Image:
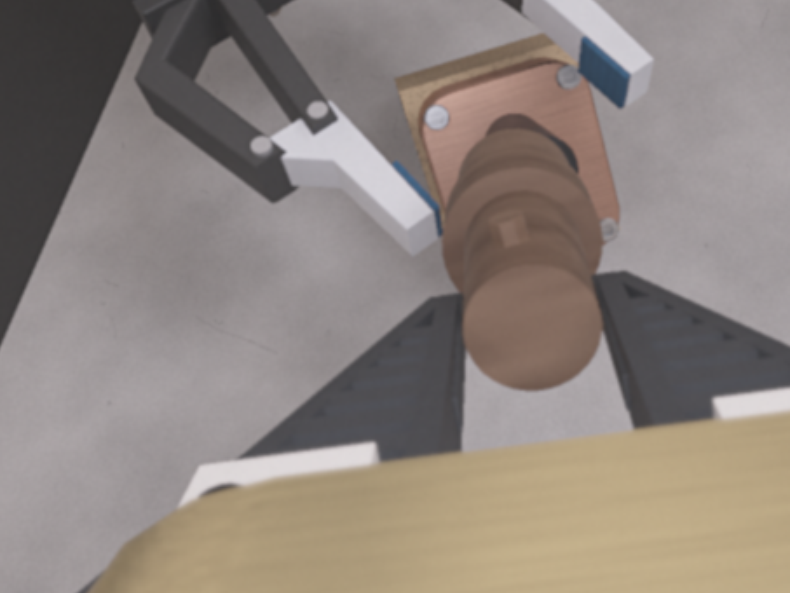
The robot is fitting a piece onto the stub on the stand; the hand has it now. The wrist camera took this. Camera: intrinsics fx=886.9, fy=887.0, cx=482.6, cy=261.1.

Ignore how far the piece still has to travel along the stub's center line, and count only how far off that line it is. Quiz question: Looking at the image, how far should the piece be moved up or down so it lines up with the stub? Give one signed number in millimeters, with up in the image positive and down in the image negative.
+0.9 mm

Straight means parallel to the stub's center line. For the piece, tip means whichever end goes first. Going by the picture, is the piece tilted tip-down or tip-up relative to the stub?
tip-up

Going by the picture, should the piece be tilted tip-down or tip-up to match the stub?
tip-down

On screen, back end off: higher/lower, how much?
Lower, 4°

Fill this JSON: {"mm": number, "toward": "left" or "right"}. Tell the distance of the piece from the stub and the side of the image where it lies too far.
{"mm": 8.1, "toward": "left"}

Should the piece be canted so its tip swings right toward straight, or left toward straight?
Left
